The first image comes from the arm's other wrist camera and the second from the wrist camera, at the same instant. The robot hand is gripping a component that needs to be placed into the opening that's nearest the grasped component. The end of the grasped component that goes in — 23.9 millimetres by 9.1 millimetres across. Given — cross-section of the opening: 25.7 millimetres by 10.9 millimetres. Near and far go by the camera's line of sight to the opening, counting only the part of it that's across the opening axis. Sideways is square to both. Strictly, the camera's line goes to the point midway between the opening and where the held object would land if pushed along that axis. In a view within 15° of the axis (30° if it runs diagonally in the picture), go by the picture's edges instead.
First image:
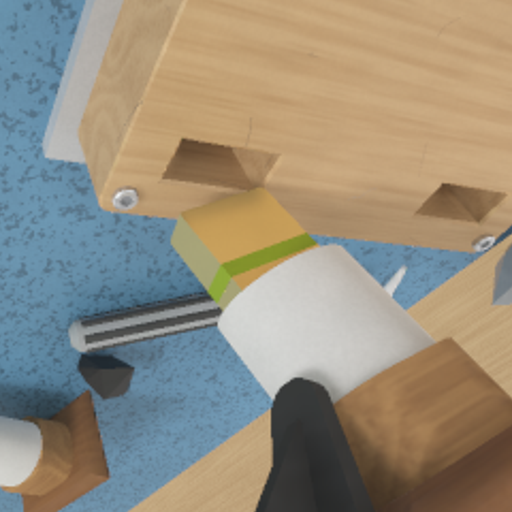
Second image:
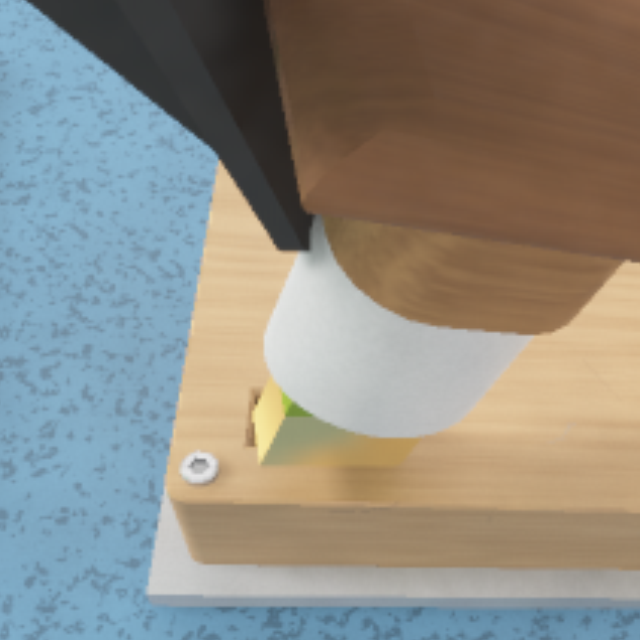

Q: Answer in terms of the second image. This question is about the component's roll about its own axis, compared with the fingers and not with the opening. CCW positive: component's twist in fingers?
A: +18°
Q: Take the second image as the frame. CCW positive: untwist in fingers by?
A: -18°
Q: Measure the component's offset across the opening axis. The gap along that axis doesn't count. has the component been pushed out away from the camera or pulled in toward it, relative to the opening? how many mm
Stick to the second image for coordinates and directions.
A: pulled in toward the camera, 8.1 mm
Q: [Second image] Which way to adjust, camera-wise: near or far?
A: Far.
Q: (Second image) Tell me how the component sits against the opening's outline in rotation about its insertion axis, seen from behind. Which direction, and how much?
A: Counterclockwise, 12 degrees
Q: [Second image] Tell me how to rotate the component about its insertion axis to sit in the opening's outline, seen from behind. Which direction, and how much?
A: Clockwise, 12 degrees
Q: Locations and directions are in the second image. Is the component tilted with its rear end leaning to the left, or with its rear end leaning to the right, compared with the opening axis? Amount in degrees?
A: Right, 18 degrees
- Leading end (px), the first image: [215, 213]
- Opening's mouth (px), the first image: [222, 169]
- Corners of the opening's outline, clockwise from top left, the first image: [183, 140], [281, 157], [257, 194], [163, 180]
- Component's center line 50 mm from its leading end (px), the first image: [367, 389]
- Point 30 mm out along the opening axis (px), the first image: [274, 265]
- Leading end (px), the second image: [326, 443]
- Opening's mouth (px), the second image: [327, 420]
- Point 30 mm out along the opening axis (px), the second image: [326, 310]
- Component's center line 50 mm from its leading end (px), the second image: [454, 241]
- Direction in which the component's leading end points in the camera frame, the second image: [-0.44, 0.49, 0.75]
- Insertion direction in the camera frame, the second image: [-0.14, 0.52, 0.84]
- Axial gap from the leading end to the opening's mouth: 5.7 mm
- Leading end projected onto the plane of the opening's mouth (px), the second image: [327, 460]
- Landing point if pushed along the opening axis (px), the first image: [207, 196]
